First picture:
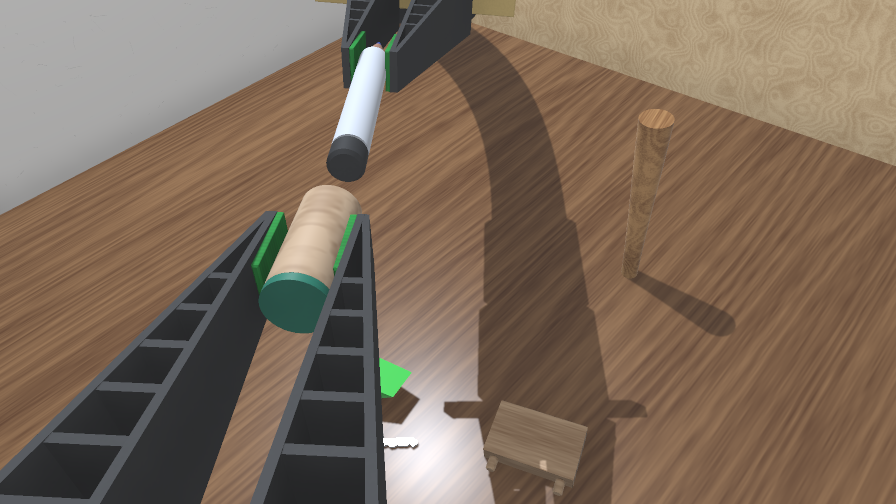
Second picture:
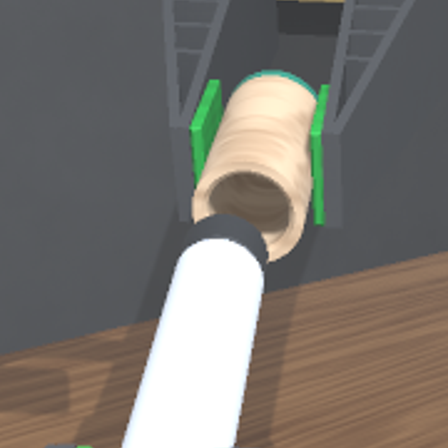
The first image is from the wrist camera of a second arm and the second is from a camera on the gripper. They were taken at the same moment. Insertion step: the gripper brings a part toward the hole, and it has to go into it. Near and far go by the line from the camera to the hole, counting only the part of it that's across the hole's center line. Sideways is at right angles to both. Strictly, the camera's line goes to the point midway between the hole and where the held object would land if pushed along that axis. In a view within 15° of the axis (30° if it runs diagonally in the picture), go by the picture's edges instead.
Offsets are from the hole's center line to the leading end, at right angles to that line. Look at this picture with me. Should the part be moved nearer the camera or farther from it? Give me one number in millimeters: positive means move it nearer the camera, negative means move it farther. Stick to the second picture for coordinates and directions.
-2.3 mm
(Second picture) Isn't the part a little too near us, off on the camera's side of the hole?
Yes
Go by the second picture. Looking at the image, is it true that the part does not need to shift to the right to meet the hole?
No
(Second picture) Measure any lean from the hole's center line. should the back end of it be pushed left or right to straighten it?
left
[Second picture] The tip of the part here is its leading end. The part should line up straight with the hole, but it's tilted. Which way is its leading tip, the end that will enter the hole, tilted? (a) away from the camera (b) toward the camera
a
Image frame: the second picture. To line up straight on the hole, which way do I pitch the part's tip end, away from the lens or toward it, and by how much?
Toward the lens, 3°
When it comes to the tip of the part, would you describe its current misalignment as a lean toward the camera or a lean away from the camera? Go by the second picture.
Away
